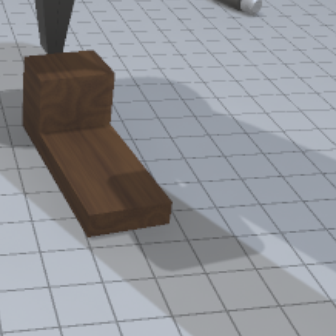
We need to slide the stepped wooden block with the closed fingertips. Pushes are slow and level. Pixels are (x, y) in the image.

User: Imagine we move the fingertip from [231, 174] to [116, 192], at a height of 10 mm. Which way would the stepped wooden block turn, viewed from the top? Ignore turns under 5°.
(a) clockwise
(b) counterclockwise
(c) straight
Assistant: a
